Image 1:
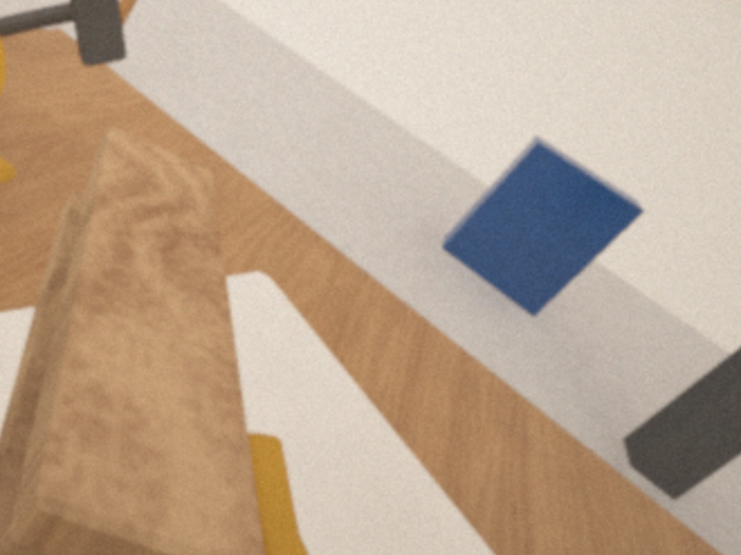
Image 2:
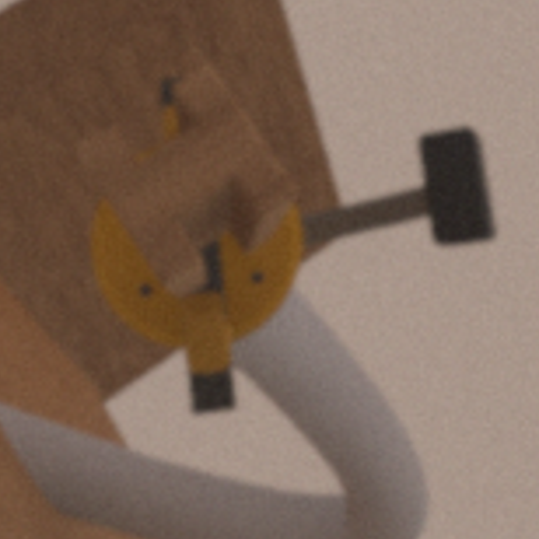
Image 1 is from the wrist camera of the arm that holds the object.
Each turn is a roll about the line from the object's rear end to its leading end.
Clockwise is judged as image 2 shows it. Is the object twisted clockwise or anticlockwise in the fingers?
Anticlockwise
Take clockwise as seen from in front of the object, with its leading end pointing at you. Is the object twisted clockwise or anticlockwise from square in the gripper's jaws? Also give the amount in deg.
Anticlockwise, 28.1°
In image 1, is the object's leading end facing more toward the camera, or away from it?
Away
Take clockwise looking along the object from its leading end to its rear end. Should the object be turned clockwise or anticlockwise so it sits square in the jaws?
Clockwise
